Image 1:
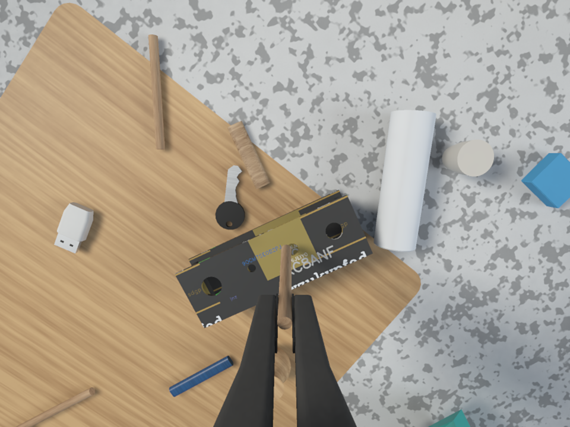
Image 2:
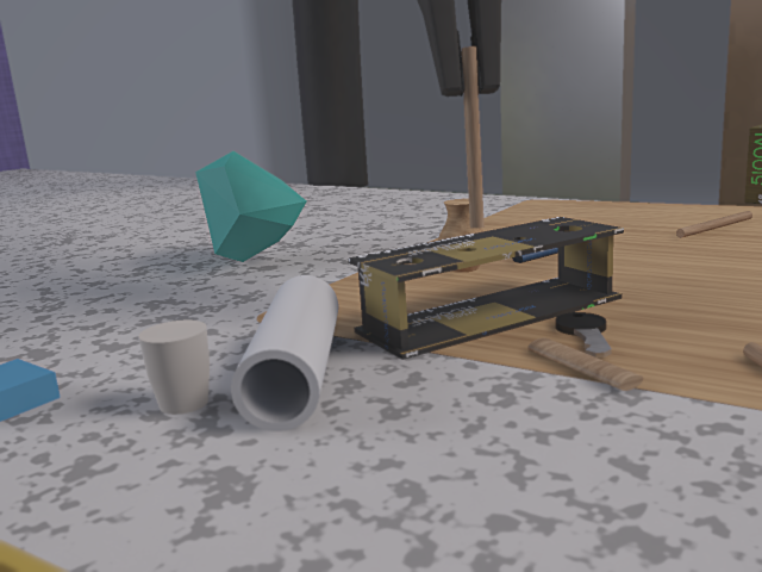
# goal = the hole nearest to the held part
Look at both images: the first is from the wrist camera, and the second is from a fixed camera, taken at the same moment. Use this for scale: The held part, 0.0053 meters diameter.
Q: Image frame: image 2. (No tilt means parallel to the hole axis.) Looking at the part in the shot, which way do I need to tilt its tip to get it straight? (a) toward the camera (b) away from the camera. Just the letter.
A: b

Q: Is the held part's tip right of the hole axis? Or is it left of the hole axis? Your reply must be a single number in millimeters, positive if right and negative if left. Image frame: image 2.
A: +4

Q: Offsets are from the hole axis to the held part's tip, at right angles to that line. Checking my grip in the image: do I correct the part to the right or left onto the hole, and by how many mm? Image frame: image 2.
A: Left, 4 mm

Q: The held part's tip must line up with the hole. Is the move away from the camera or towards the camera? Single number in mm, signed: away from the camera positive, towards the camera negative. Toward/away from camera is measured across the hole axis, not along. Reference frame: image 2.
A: +2

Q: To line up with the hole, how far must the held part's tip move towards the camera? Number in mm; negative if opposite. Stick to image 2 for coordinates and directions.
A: -2
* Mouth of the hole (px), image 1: (292, 249)
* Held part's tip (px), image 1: (286, 249)
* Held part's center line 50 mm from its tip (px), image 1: (285, 300)
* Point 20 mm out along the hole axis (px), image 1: (293, 260)
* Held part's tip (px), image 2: (477, 227)
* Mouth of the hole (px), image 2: (467, 249)
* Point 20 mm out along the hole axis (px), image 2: (465, 196)
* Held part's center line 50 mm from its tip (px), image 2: (470, 90)
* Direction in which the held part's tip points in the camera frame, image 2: [0.07, 0.99, 0.13]
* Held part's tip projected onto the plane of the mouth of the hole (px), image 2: (477, 250)
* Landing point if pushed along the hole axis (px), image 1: (286, 245)

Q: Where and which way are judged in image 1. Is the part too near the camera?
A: Yes

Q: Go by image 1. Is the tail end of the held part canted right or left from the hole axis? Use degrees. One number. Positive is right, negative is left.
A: -1.1
